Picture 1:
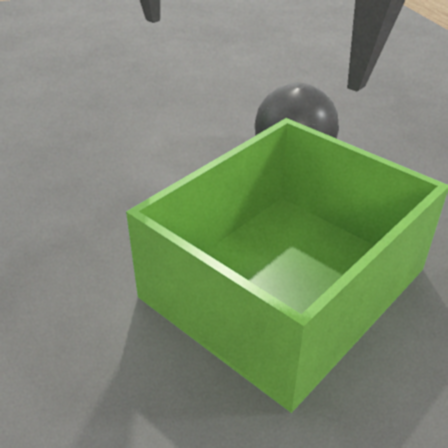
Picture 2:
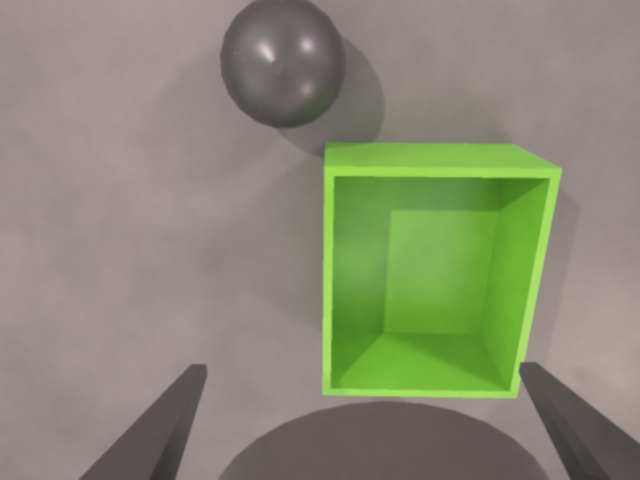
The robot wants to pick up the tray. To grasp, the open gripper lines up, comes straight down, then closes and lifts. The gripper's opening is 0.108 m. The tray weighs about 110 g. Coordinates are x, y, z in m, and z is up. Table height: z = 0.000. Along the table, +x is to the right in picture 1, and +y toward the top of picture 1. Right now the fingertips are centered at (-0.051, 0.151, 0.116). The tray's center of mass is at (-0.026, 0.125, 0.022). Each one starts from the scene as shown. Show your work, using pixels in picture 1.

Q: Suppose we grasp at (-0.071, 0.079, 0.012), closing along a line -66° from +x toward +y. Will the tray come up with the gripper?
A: Open fingertips: (158, 261) and (249, 437)
Their height above the table: 0.012 m
Way in: a finger hits the tray at (158, 192).
Answer: No

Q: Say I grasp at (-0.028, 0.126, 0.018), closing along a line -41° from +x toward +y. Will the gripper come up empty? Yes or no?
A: Open fingertips: (205, 214) and (378, 309)
Their height above the table: 0.018 m
Way in: clear.
The fingers overlap it by 0.038 m from their tips.
Width at the pads: 0.098 m
Once gripped, the pads press on it head-on.
Weight: about 110 g
Center of mass: (287, 252), 0.001 m horizontally from the middle of where it's gripped
The pads can hold that.
Answer: No

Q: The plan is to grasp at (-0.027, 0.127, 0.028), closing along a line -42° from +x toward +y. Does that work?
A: Open fingertips: (207, 197) and (381, 293)
Their height above the table: 0.028 m
Way in: clear.
The fingers overlap it by 0.028 m from their tips.
Width at the pads: 0.098 m
Once gripped, the pads press on it head-on.
Weight: about 110 g
Center of mass: (287, 252), 0.001 m horizontally from the middle of where it's gripped
The pads can hold that.
Answer: Yes

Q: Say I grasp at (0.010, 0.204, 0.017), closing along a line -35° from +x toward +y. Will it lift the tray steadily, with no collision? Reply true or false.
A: Open fingertips: (261, 146) and (419, 202)
Their height above the table: 0.017 m
Way in: a finger hits the ball at (264, 113).
Answer: false

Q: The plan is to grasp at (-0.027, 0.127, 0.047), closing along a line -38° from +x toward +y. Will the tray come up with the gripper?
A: Open fingertips: (203, 171) and (394, 257)
Their height above the table: 0.047 m
Way in: clear.
The fingers overlap it by 0.009 m from their tips.
Width at the pads: 0.099 m
Once gripped, the pads press on it about 5° from head-on.
Weight: about 110 g
Center of mass: (287, 252), 0.007 m horizontally from the middle of where it's gripped
The pads can hold that.
Answer: Yes

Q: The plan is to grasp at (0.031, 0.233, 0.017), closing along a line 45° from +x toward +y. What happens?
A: Open fingertips: (308, 182) and (402, 121)
Their height above the table: 0.017 m
Way in: a finger hits the tray at (313, 129).
Answer: A finger hits the tray on the way in.

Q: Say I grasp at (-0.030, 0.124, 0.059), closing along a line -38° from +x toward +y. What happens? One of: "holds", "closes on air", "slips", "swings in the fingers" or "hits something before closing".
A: Open fingertips: (197, 155) and (394, 241)
Their height above the table: 0.059 m
Way in: clear.
Between the pads: nothing. They close 0.003 m short of it.
Answer: closes on air
